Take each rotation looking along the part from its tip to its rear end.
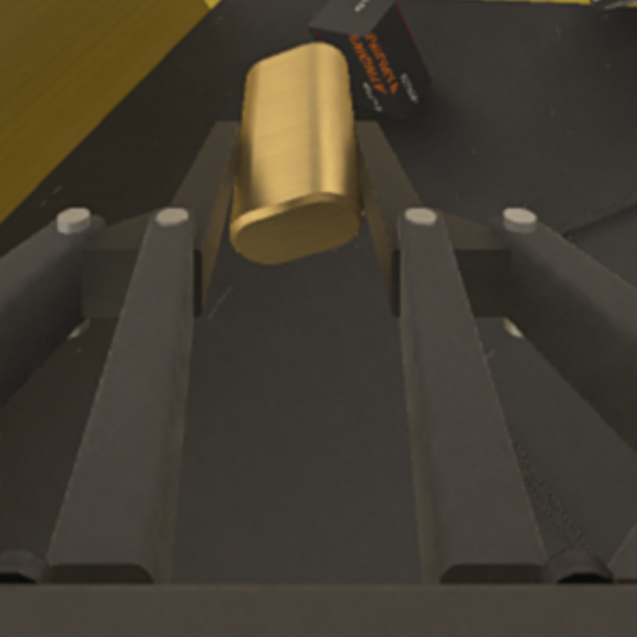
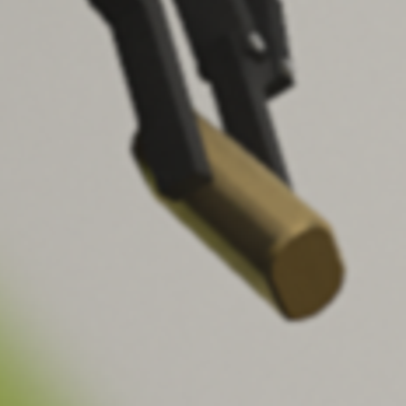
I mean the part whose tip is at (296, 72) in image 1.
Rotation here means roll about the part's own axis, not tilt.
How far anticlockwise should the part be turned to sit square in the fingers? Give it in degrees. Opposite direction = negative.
25

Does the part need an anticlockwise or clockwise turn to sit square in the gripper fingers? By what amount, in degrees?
anticlockwise, 25 degrees
